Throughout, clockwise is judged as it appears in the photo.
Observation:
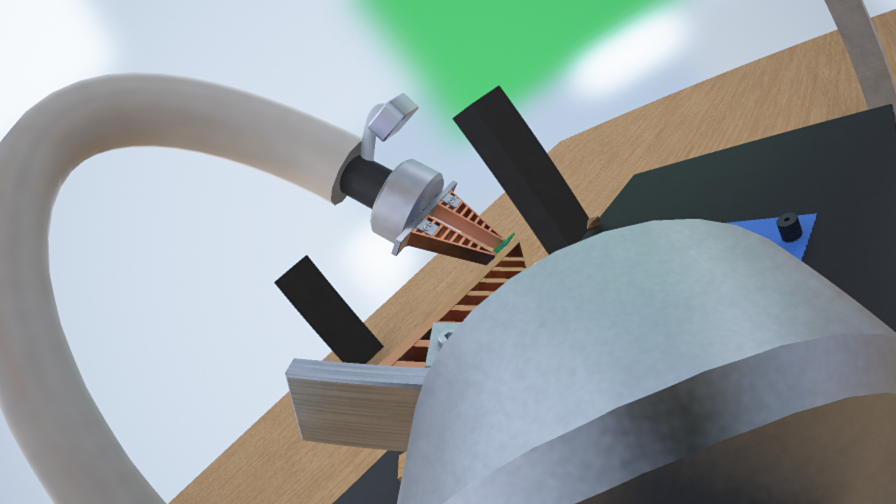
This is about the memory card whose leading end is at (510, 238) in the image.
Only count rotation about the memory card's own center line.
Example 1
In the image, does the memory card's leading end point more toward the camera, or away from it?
toward
